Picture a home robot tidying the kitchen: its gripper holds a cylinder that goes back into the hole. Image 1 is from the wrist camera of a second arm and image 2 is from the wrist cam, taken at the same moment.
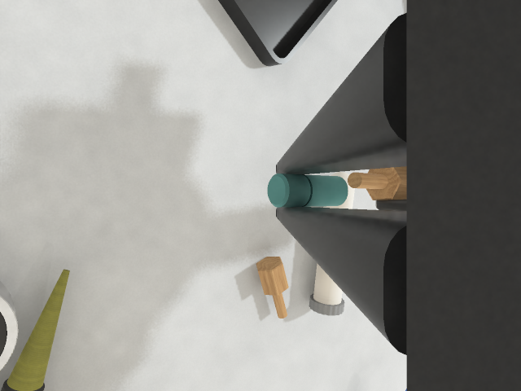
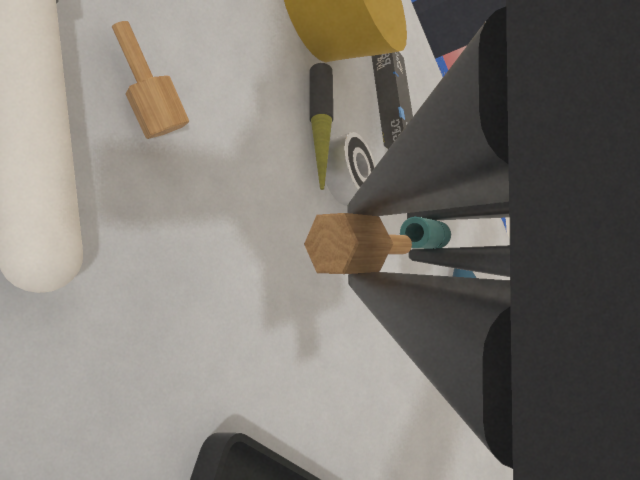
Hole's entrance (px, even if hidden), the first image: (337, 191)
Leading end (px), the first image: (354, 180)
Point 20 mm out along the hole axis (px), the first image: (374, 191)
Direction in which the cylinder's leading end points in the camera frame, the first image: [-0.71, 0.00, -0.71]
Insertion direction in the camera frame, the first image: [-0.80, 0.00, -0.60]
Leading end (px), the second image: (403, 244)
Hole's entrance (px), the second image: (414, 232)
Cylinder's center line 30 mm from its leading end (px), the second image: (342, 243)
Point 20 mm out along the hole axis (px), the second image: (390, 230)
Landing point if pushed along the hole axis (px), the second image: (413, 244)
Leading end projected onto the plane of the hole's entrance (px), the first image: (336, 179)
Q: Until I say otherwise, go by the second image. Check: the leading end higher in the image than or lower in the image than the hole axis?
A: Lower
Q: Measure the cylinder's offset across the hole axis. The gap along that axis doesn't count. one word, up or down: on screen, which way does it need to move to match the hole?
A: up
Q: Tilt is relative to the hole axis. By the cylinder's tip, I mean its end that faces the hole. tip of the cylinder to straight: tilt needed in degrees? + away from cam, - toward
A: +8°
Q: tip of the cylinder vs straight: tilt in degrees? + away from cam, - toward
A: -8°
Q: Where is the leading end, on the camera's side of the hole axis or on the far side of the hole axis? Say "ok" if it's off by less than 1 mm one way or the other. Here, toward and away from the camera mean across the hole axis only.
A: ok
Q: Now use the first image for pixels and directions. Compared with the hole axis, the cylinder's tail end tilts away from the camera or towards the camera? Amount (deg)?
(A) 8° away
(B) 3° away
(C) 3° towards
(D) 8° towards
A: A
